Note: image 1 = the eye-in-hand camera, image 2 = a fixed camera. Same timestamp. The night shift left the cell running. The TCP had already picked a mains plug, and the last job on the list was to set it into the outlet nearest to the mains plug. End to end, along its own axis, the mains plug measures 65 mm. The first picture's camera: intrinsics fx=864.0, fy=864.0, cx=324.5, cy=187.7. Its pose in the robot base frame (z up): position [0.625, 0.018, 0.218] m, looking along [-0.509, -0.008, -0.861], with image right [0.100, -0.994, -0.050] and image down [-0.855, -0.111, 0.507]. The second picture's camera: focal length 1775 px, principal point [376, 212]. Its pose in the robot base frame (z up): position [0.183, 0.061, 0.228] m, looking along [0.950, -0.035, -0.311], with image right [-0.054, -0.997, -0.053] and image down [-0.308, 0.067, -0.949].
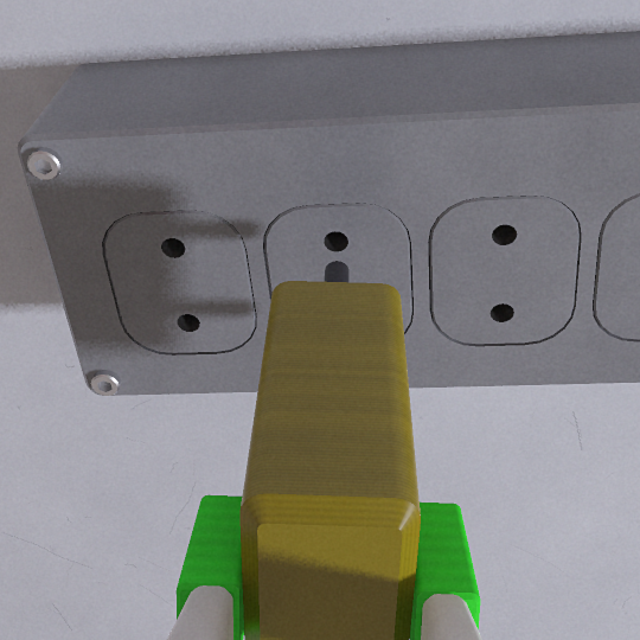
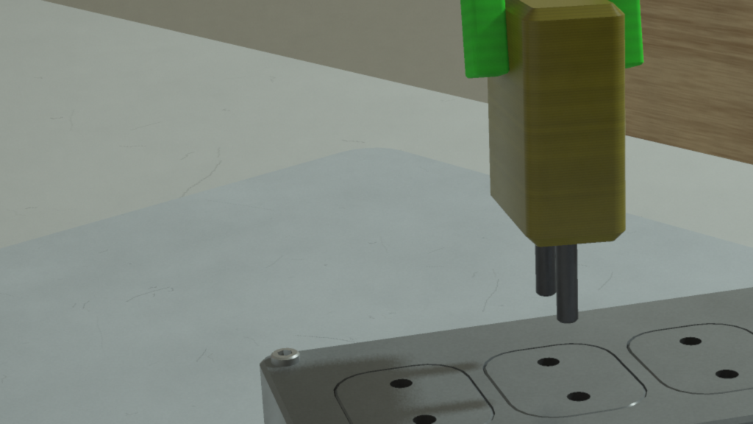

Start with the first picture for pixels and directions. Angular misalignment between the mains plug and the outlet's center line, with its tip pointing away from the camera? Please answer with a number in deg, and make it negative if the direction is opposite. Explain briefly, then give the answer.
If it were straight, the mains plug would be seen about 39° from end-on
It's seen about 35° from end-on
Its tail end leans 39 - 35 = 4° closer to the camera, so its tip points farther from the camera
=> 4
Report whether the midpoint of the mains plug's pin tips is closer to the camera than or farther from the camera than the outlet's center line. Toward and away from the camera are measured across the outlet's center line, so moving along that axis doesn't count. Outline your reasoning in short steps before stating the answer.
The first picture: tip at [335, 313], outlet at [339, 281]
The second picture: tip at [556, 307], outlet at [563, 378]
Let g be the gap along the axis, d the offset away from the first picture's camera, and s the offset to the right in the first picture
s ≈ -0.4 mm
In the first picture it looks 6.0 mm out along the axis: 0.6 g + 0.8 d = 6.0
In the second picture it looks 14.8 mm out along the axis: 0.92 g - 0.39 d + 0.08 s = 14.8
Solving: g = 14.6 mm, d = -3.5 mm
=> closer
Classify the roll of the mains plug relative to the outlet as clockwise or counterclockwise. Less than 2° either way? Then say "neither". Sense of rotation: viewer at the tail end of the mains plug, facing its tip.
clockwise
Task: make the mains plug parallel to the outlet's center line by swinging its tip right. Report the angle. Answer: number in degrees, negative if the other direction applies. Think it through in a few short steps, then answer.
Tip at [335, 313]
50 mm back along its center line: [329, 532]
If it were straight, that would be at [321, 548]
The difference has a component of 7.6 px right
At about 7.5 px/mm, that's 7.6 / 7.5 = 1.0 mm
Its tail end leans asin(1.0 / 50) = 1° that way, so its tip points left
=> 1
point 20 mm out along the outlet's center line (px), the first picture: [335, 347]
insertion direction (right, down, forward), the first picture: [0.05, -0.51, 0.86]
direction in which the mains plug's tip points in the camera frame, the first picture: [0.03, -0.45, 0.89]
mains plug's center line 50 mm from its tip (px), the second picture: [552, 69]
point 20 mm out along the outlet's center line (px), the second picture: [561, 288]
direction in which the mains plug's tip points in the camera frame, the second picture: [0.04, 0.97, 0.25]
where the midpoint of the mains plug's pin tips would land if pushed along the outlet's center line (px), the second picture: [558, 372]
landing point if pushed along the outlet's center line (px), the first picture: [338, 266]
